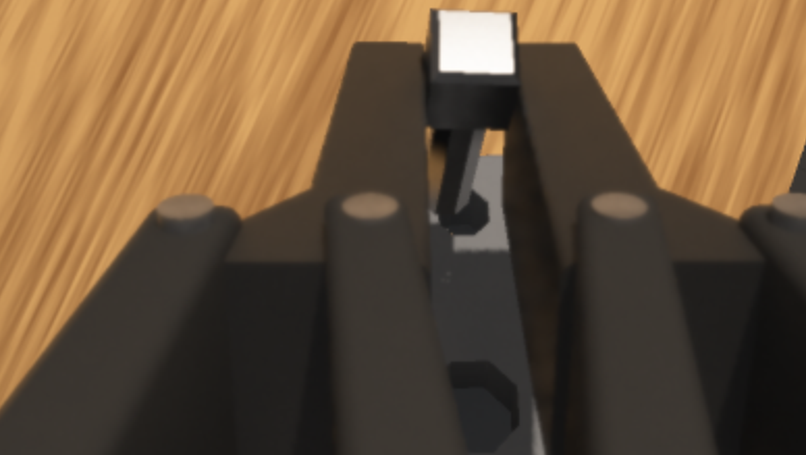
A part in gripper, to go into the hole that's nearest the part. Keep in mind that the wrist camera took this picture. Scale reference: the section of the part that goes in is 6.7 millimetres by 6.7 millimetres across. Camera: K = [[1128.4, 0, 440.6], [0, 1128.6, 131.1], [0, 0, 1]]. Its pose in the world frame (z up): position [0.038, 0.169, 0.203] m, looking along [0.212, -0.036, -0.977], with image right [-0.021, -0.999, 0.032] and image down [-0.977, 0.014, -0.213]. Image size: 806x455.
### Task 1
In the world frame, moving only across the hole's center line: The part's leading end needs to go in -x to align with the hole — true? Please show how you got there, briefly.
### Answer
Move right ≈ 3.0 mm, along [-0.10, -0.99, 0.03]
Move away from the camera ≈ 2.1 mm, along [0.95, -0.10, -0.30]
x: 3.0 × -0.1 + 2.1 × 0.95 = 1.7 mm
So: no
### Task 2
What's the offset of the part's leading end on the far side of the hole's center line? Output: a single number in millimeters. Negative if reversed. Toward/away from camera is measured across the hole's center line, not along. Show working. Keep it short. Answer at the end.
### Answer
Tip at (444, 193), hole at (463, 212)
Gap along the axis ≈ 9.8 mm
Pushed straight in, it lands at (442, 223)
Its miss has a component of 12.7 px toward the camera
Scale that way ≈ 6.0 px/mm
Offset = 12.7 / 6.0 = 2.1 mm
So: -2.1
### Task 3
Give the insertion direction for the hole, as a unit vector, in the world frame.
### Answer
[-0.30, 0.00, -0.95]
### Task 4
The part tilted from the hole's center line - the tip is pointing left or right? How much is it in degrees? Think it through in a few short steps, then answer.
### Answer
Tip at (444, 193)
30 mm back along its center line: (467, 80)
If it were straight, that would be at (450, 80)
The difference has a component of 16.9 px right
At about 8.35 px/mm, that's 16.9 / 8.35 = 2.0 mm
Its rear end leans asin(2.0 / 30) = 4° that way, so its tip points left
So: left, 4°
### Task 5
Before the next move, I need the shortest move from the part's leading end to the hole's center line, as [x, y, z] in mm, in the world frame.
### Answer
[1.7, -3.2, -0.5]
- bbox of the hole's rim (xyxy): [438, 189, 488, 235]
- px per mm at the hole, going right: 6.6
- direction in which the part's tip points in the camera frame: [-0.09, 0.50, 0.86]
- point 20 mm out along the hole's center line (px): (469, 147)
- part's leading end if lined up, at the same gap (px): (466, 182)
